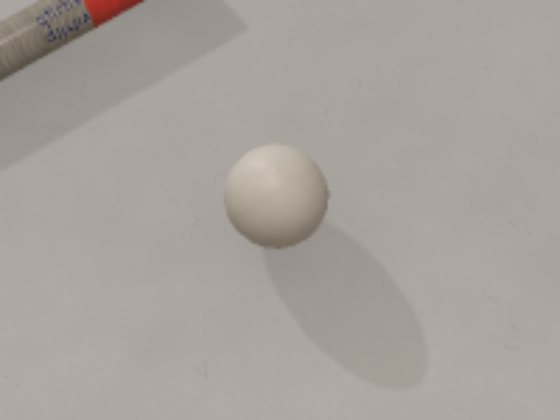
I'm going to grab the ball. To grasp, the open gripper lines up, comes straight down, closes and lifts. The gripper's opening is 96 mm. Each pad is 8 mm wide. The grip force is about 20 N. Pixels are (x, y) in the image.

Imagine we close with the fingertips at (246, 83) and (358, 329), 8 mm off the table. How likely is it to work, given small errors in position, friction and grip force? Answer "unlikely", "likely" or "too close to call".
too close to call
